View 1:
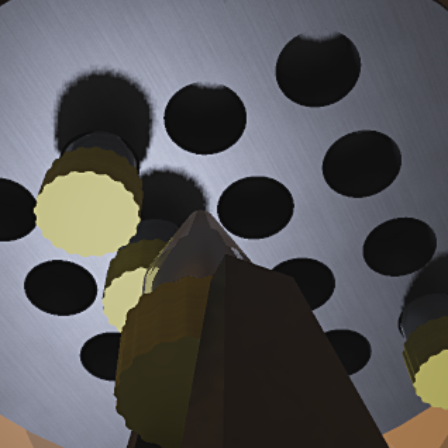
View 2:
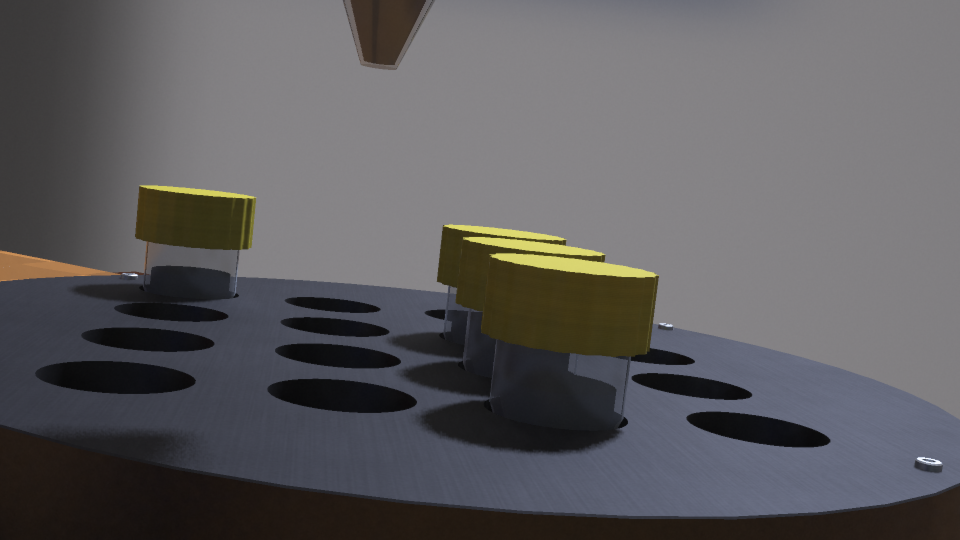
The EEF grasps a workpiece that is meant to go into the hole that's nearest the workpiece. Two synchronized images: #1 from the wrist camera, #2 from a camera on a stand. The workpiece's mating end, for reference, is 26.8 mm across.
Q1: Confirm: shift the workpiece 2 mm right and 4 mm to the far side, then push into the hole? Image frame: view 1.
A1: Yes. It's already straight, so go ahead.
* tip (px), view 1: [201, 220]
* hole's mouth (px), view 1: [205, 119]
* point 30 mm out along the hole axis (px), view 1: [206, 164]
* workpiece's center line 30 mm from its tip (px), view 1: [202, 307]
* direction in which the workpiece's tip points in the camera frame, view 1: [-0.02, -0.47, 0.88]
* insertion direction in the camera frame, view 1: [-0.03, -0.44, 0.90]
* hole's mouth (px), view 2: [342, 394]
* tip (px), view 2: [378, 66]
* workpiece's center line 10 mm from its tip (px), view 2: [385, 12]
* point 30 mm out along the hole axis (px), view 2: [358, 241]
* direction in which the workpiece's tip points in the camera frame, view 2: [-0.12, 0.99, 0.06]
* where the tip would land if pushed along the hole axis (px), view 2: [344, 399]
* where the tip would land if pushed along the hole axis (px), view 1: [199, 110]
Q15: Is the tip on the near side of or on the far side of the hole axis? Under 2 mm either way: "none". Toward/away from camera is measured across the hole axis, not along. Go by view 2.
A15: near side
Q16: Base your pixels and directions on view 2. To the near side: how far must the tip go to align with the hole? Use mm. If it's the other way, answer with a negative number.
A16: -4
